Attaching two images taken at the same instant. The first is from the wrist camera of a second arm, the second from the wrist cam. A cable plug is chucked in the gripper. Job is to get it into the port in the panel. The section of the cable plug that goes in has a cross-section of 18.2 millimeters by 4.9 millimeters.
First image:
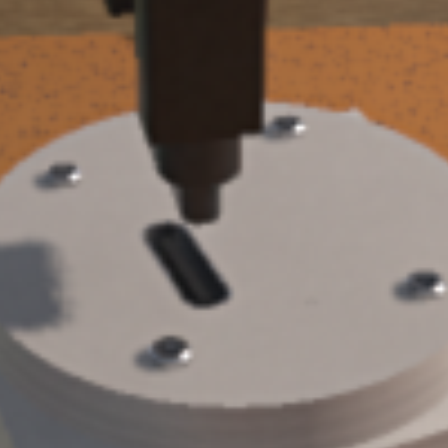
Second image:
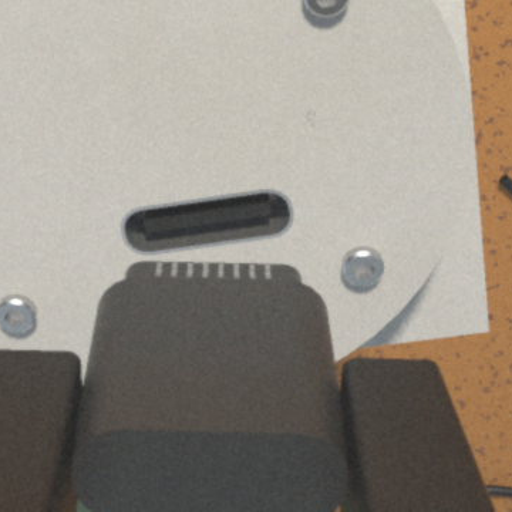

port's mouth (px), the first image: [185, 263]
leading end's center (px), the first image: [189, 184]
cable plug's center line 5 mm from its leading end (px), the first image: [188, 149]
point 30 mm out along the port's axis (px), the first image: [181, 53]
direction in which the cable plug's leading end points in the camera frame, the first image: [-0.02, 0.88, 0.47]
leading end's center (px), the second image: [213, 280]
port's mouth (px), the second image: [206, 222]
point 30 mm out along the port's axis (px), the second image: [200, 404]
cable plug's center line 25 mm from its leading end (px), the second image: [209, 461]
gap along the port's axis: 12.3 mm
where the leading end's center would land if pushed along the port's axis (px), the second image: [214, 218]
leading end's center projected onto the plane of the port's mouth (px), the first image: [191, 266]
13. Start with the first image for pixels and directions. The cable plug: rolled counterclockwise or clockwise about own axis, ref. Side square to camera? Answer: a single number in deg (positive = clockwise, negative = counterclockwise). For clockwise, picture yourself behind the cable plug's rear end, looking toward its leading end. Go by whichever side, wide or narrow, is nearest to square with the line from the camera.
-10
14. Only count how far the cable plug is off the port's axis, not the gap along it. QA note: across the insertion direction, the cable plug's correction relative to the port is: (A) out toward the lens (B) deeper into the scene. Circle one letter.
B
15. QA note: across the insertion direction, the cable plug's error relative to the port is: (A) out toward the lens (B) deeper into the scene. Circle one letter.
A
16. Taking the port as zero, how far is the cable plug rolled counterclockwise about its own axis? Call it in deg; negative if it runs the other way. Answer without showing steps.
-11
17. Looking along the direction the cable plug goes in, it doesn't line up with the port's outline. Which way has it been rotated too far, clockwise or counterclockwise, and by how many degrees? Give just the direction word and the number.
clockwise 11
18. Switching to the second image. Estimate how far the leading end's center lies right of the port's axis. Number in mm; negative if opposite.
0.8
